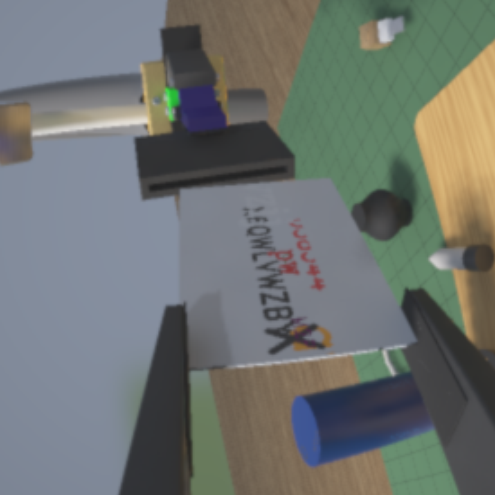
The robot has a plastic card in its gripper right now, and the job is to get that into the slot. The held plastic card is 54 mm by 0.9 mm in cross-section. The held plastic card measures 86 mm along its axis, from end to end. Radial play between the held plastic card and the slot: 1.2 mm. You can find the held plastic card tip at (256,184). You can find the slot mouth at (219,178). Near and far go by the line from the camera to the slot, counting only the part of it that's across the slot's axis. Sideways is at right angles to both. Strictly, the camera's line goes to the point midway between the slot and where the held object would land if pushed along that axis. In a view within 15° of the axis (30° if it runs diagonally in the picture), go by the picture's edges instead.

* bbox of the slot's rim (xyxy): [148, 165, 287, 192]
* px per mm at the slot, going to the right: 2.5
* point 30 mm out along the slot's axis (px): (235,214)
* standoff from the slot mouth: 23.1 mm
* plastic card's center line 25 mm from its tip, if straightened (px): (275,218)
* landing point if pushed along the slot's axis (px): (241,159)

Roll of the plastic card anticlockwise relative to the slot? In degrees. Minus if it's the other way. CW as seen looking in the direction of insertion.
0

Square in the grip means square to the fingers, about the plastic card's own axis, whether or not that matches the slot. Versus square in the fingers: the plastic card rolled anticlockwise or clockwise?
anticlockwise

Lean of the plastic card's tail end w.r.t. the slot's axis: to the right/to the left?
left

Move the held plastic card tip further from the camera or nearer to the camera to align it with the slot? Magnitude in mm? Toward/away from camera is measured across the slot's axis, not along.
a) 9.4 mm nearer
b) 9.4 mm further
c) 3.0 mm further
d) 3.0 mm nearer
c

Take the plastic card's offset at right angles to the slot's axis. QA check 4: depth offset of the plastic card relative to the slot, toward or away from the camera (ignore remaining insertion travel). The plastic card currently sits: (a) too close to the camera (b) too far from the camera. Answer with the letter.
a

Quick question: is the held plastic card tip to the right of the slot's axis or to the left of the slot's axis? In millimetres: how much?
11.1 mm right

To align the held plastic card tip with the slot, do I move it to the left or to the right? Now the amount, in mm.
11.1 mm left
